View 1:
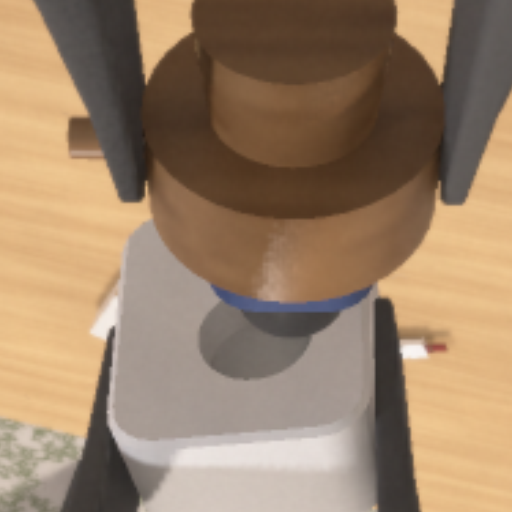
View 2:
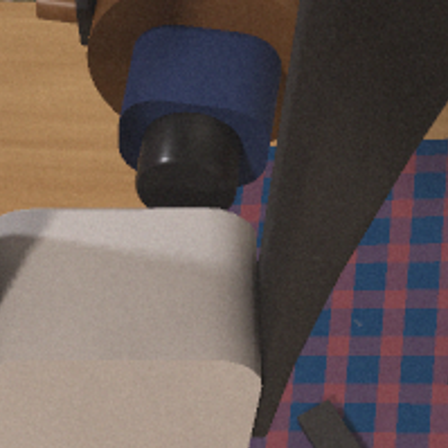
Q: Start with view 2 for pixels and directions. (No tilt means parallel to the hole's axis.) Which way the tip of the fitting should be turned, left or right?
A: It should be turned to the right.

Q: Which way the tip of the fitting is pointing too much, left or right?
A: It points too much to the left.

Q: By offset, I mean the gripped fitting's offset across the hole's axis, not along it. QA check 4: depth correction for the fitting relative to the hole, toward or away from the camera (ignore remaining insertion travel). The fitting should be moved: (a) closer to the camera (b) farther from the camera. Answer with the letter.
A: b

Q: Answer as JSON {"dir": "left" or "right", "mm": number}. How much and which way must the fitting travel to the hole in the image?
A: {"dir": "left", "mm": 5.4}
